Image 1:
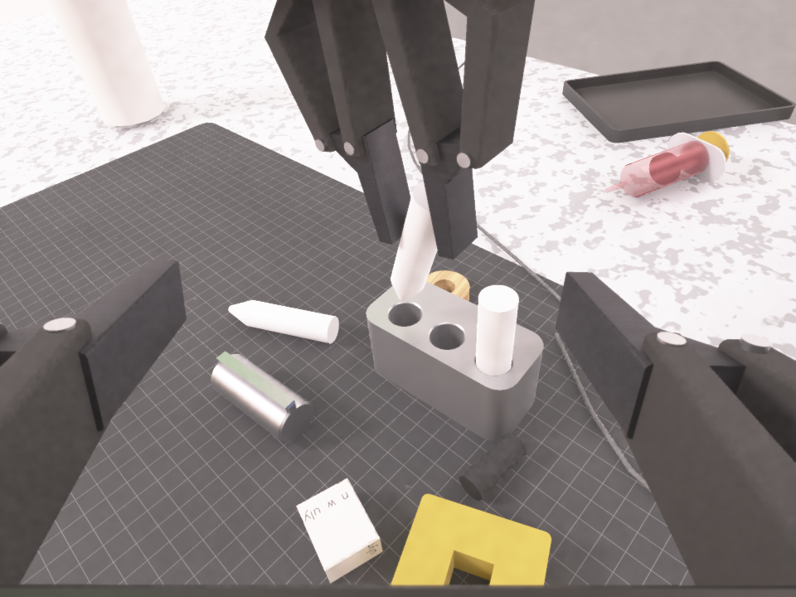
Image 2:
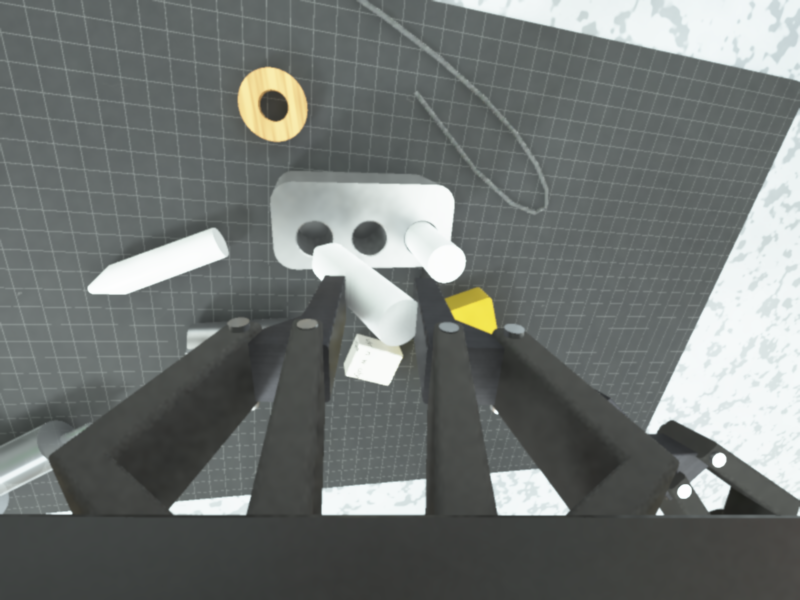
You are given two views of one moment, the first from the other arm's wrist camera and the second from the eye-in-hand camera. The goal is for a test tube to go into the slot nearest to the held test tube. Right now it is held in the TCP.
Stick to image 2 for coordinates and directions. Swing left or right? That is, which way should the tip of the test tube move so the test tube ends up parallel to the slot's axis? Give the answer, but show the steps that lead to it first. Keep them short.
Tip at (318, 250)
50 mm back along its center line: (376, 301)
If it were straight, that would be at (323, 301)
The difference has a component of 53.2 px right
At about 3.3 px/mm, that's 53.2 / 3.3 = 16.1 mm
Its back end leans asin(16.1 / 50) = 19° that way, so its tip points left
Answer: Right
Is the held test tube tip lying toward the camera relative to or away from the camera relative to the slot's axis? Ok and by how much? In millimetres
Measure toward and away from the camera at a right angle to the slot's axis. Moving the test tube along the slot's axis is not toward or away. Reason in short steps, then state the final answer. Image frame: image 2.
Image 2: tip at (318, 250), slot at (315, 239)
Image 1: tip at (402, 297), slot at (405, 313)
Let g be the gap along the axis, d the offset away from image 2's camera, and s the offset to the right in image 2
s ≈ 0.9 mm
In image 2 it looks 4.8 mm out along the axis: 0.27 g + 0.96 d - 0.01 s = 4.8
In image 1 it looks 7.4 mm out along the axis: 0.71 g - 0.55 d - 0.44 s = 7.4
Solving: g = 12.2 mm, d = 1.6 mm
Answer: 1.6 mm away
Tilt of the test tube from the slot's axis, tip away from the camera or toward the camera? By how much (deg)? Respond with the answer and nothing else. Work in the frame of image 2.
4 degrees toward
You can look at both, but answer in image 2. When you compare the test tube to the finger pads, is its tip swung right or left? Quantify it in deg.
29 degrees left
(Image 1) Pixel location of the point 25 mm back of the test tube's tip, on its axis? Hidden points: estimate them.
(412, 264)
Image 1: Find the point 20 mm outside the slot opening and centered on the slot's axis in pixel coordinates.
(402, 281)
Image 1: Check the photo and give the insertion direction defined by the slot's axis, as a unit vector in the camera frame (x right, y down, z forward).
[0.07, 0.73, 0.68]
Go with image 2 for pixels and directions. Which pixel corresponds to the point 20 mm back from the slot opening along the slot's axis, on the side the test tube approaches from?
(316, 253)
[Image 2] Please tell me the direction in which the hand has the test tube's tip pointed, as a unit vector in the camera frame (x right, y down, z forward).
[-0.51, -0.41, 0.75]
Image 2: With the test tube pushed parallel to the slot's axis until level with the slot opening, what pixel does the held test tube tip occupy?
(317, 242)
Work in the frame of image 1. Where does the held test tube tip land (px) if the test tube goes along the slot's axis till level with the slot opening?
(404, 316)
